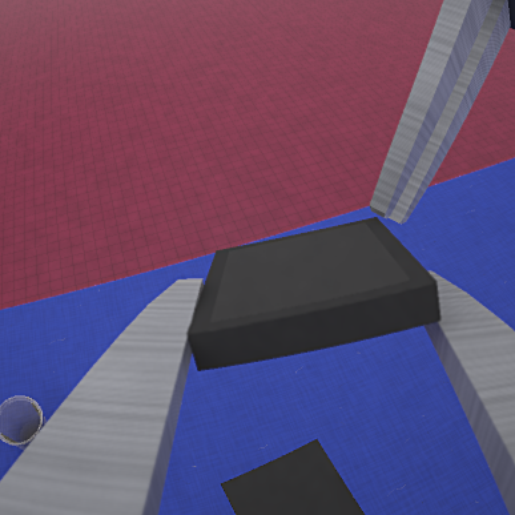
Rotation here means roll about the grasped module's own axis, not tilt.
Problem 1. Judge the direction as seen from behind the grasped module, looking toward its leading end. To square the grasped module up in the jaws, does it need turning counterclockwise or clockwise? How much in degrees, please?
Clockwise, 11 degrees
